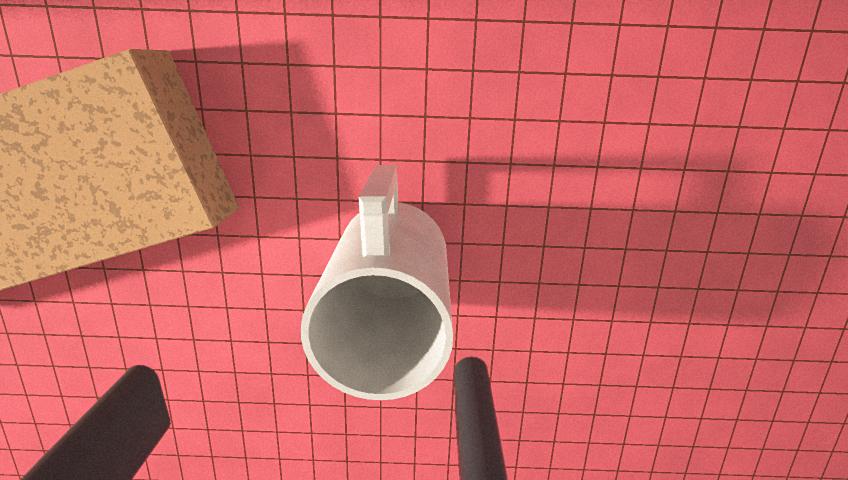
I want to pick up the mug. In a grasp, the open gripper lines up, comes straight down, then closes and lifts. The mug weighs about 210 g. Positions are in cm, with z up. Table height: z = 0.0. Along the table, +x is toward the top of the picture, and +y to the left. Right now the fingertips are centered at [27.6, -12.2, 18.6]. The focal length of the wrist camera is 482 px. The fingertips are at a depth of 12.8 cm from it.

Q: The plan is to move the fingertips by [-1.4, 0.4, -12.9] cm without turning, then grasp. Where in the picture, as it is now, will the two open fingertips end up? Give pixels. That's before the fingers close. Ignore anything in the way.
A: [288, 260] and [434, 255]

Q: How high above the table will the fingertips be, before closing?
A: 5.7 cm

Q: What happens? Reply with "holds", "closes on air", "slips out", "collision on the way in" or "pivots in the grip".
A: collision on the way in

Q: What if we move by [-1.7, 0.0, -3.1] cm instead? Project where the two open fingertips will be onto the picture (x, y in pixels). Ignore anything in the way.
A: [222, 381] and [449, 375]

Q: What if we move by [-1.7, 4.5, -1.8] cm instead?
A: [64, 403] and [306, 397]

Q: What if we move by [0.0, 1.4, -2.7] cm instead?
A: [166, 342] and [407, 336]

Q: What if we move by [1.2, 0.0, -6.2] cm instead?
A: [244, 265] and [447, 259]

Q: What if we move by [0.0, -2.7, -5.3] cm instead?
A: [313, 304] and [523, 298]
